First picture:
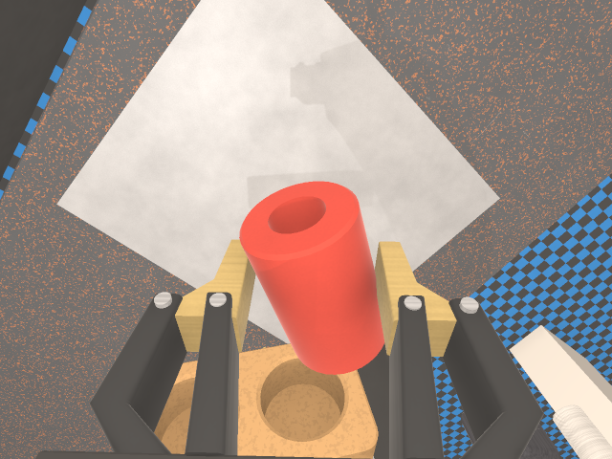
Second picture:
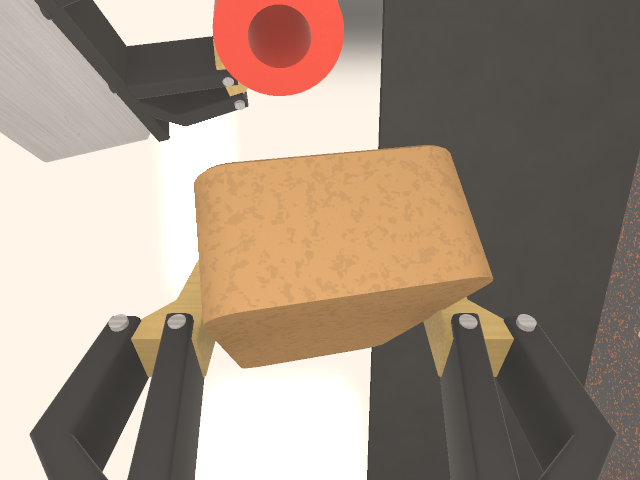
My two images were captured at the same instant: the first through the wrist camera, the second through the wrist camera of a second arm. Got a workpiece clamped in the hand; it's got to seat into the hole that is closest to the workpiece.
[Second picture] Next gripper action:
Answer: Swing the workpiece's rear end 16 degrees toward the camera, pivoting on its tip. Shift the workpiece 2 mm right and 15 mm away from the camera. Then push it straight in.
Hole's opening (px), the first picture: [302, 393]
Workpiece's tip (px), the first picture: [338, 330]
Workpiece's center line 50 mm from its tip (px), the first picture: [304, 235]
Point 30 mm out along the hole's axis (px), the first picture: [302, 357]
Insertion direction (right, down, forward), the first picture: [0.00, 0.78, 0.62]
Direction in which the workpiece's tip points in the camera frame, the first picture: [0.27, 0.76, 0.59]
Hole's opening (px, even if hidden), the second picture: [319, 212]
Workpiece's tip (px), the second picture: [279, 38]
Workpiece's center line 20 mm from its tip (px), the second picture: [275, 7]
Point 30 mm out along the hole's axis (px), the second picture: [303, 125]
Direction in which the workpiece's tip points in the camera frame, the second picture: [0.12, 0.79, -0.60]
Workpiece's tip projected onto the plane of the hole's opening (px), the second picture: [307, 188]
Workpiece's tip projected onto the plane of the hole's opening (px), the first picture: [333, 396]

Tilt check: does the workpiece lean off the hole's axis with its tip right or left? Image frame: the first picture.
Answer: Right

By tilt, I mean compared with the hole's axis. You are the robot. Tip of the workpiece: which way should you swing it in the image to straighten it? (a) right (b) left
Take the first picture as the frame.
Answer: b
